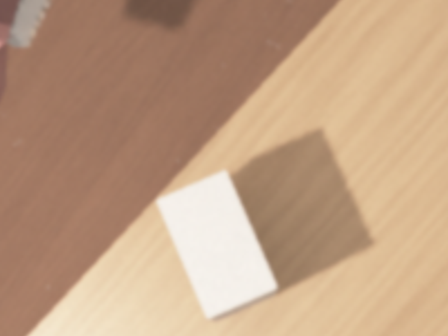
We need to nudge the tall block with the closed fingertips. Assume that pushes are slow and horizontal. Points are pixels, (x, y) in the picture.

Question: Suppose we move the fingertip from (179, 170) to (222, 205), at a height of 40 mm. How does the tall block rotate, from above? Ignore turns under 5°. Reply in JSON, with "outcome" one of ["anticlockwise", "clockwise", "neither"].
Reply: {"outcome": "clockwise"}
